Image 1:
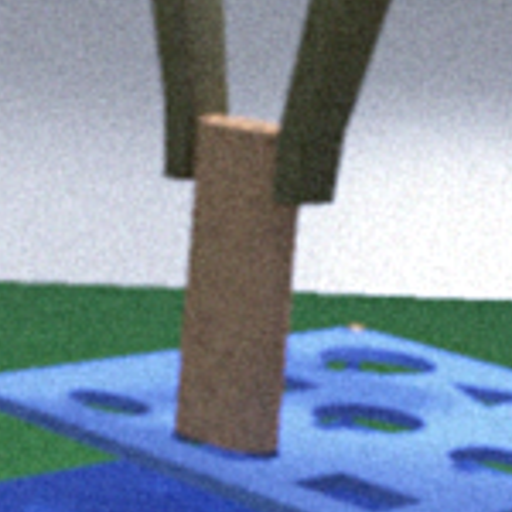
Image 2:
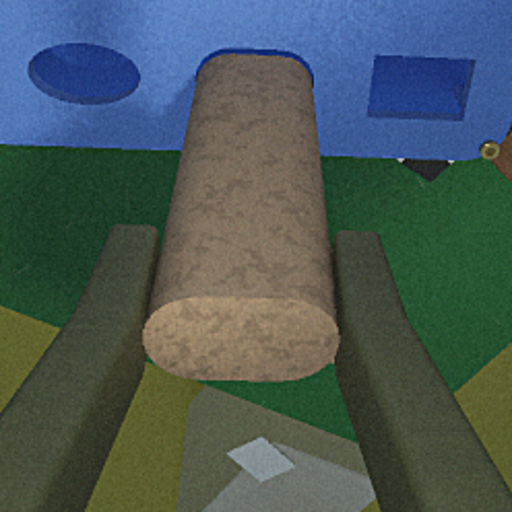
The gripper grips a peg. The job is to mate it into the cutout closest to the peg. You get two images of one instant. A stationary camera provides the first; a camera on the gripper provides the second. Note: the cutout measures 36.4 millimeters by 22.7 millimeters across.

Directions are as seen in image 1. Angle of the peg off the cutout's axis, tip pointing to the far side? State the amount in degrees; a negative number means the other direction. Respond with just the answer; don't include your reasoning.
0

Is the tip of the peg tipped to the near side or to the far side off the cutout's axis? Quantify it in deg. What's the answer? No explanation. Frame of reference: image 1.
0 degrees

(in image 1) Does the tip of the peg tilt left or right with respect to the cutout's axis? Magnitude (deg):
0 degrees

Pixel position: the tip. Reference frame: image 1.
(225, 436)

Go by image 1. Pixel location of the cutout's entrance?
(225, 444)

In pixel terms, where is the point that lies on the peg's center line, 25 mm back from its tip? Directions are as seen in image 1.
(232, 354)

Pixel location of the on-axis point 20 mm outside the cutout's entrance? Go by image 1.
(231, 378)

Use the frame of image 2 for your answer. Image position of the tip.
(254, 86)

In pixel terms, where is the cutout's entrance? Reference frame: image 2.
(254, 82)

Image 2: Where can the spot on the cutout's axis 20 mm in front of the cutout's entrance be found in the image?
(253, 116)

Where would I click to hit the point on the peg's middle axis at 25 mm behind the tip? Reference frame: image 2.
(252, 131)

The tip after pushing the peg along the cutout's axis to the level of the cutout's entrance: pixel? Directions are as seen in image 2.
(254, 82)

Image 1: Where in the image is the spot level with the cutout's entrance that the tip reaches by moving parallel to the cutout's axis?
(224, 444)
